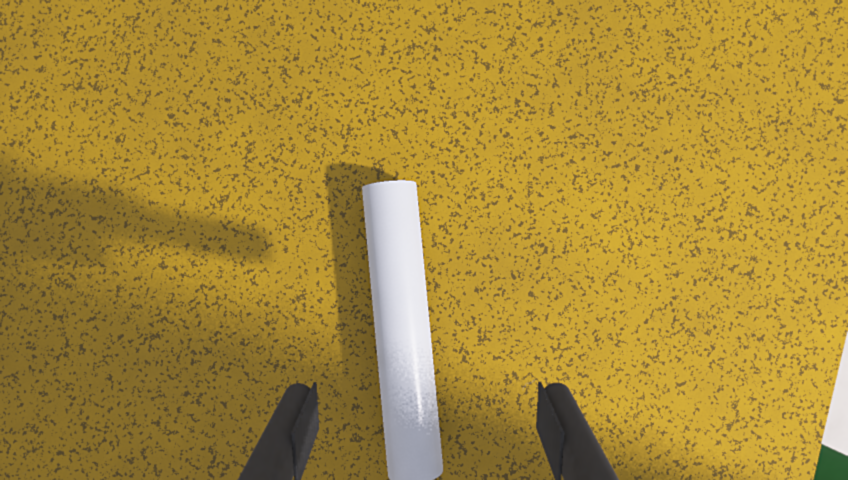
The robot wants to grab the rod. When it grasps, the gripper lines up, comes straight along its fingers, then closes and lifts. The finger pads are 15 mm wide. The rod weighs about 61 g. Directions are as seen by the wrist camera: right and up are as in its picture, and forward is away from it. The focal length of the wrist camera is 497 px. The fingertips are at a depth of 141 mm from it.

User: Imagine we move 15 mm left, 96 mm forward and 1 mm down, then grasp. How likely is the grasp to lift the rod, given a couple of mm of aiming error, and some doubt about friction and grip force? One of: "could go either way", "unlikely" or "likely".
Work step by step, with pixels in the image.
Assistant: Open fingertips: (328, 340) and (458, 340)
Their height above the table: 8 mm
Way in: clear.
The fingers overlap it by 20 mm from their tips.
Width at the pads: 26 mm
Once gripped, the pads press on it head-on.
Weight: about 61 g
Center of mass: (402, 326)
The pads can hold that.
Answer: likely
